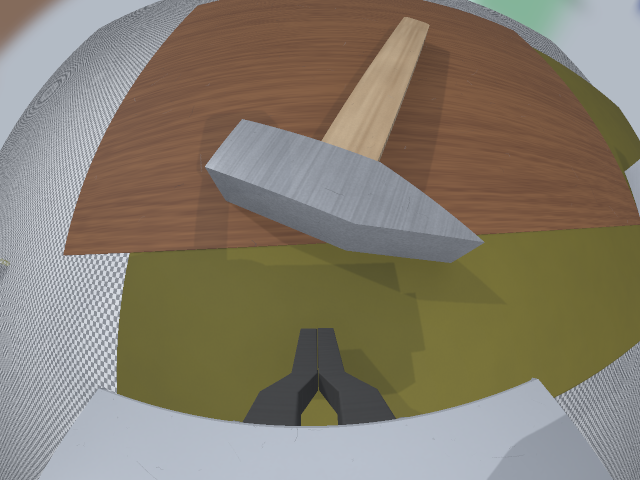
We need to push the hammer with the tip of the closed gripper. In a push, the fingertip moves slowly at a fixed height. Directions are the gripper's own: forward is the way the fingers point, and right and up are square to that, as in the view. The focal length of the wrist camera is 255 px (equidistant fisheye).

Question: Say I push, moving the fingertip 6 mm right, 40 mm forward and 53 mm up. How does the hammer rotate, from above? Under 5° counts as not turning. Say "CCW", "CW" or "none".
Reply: none

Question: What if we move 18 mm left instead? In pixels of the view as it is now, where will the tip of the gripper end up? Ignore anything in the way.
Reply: (272, 337)

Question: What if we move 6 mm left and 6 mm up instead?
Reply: (302, 327)

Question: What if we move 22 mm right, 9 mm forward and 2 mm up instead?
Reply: (368, 319)
